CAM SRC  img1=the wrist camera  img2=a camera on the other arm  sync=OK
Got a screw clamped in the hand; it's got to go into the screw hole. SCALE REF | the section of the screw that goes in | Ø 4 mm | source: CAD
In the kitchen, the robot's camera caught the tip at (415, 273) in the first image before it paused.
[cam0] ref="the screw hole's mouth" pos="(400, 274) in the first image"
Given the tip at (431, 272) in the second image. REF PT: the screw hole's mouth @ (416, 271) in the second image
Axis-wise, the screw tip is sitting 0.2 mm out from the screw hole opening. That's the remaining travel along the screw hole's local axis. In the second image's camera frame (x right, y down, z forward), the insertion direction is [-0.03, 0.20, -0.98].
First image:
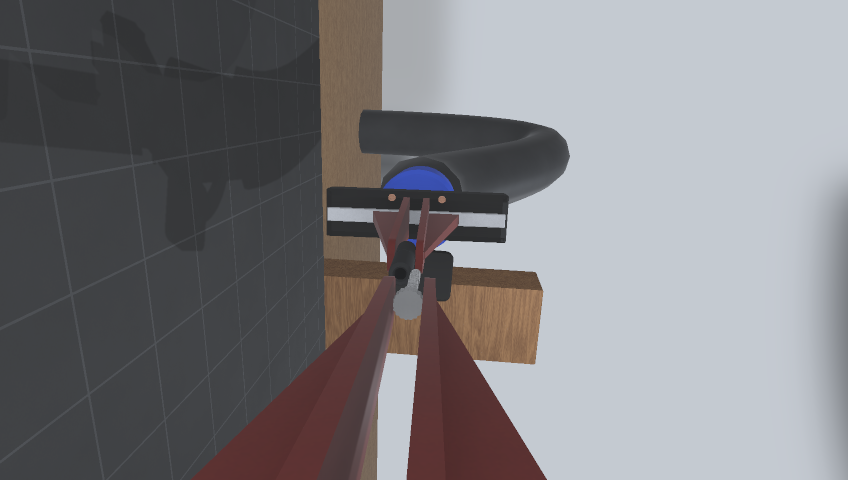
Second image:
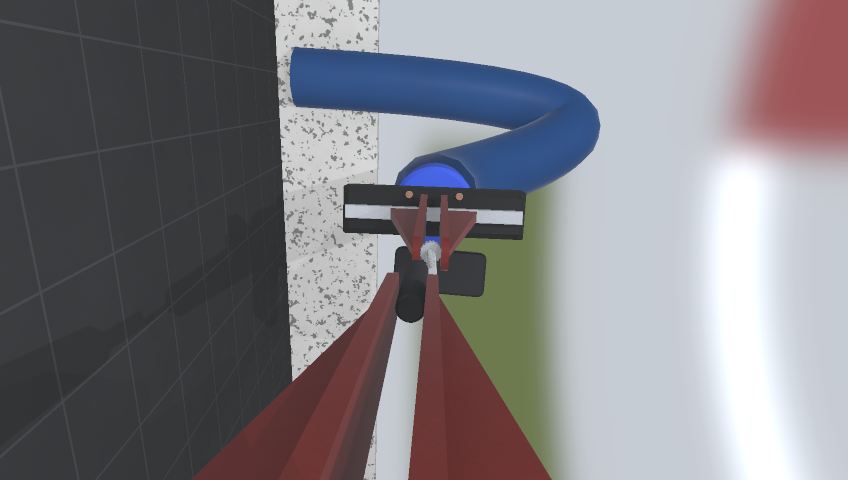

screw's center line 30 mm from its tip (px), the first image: (409, 301)
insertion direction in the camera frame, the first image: [0.02, -0.19, 0.98]
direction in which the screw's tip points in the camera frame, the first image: [0.05, -0.22, 0.98]
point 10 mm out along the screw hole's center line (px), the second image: (417, 264)
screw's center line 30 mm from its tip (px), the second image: (430, 252)
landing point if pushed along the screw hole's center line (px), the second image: (431, 272)
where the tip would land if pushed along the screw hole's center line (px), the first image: (415, 273)
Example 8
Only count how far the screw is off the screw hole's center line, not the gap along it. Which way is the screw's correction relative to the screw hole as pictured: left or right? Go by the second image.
Left
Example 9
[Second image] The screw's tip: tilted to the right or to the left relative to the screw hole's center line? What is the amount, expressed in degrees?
right, 2°
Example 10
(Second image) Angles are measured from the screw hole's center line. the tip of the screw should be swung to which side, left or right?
left
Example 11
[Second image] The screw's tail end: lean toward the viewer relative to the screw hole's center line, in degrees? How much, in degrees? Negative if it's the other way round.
1
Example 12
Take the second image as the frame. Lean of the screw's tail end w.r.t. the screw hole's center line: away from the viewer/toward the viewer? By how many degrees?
toward, 1°
